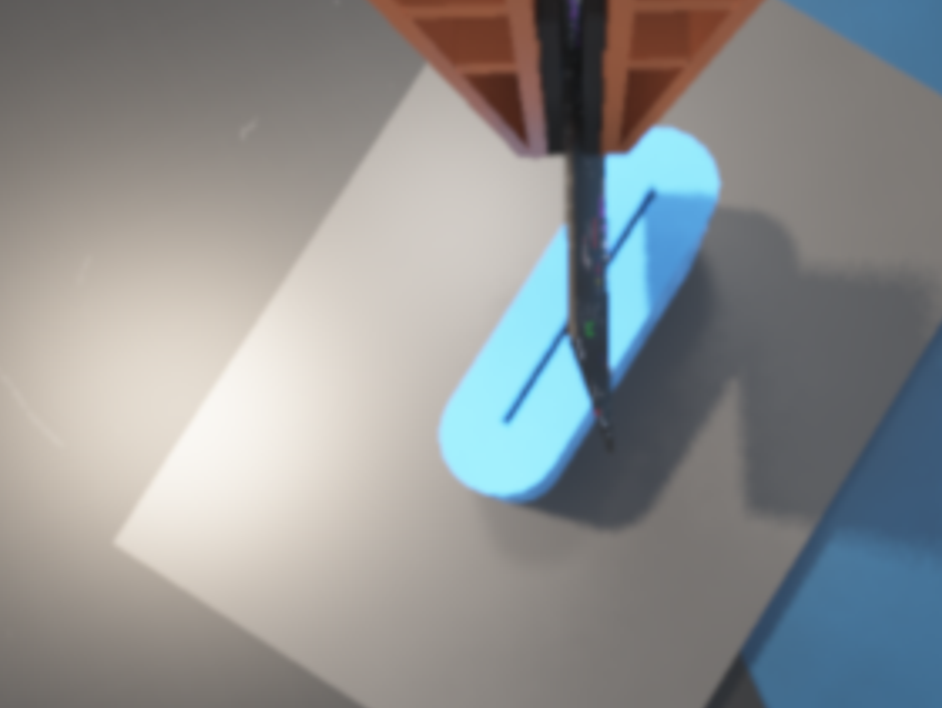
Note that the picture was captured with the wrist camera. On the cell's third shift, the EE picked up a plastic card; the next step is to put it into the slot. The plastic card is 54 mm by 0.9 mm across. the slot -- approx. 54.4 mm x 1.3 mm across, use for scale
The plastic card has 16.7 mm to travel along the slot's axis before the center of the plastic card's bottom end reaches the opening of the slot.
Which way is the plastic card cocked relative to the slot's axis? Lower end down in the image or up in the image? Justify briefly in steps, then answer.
Lower end at (607, 302)
50 mm back along its center line: (589, 204)
If it were straight, that would be at (615, 223)
The difference has a component of 19.2 px up in the image
At about 7.33 px/mm, that's 19.2 / 7.33 = 2.6 mm
Its back end leans asin(2.6 / 50) = 3° that way, so its lower end points down in the image
Answer: down
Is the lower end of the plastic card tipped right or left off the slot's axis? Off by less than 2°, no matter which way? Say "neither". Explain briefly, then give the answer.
Lower end at (607, 302)
50 mm back along its center line: (589, 204)
If it were straight, that would be at (615, 223)
The difference has a component of 25.9 px left
At about 7.47 px/mm, that's 25.9 / 7.47 = 3.5 mm
Its back end leans asin(3.5 / 50) = 4° that way, so its lower end points right
Answer: right
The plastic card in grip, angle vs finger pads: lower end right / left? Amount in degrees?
right, 4°
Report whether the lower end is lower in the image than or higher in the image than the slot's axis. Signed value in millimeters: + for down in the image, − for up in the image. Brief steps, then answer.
Lower end at (607, 302), slot at (580, 305)
Gap along the axis ≈ 16.7 mm
Pushed straight in, it lands at (605, 321)
Its miss has a component of 16.2 px down in the image
Scale that way ≈ 5.09 px/mm
Offset = 16.2 / 5.09 = 3.2 mm
Answer: 3.2
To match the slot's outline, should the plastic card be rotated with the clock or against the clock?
with
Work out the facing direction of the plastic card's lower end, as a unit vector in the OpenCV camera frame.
[0.09, 0.13, 0.99]
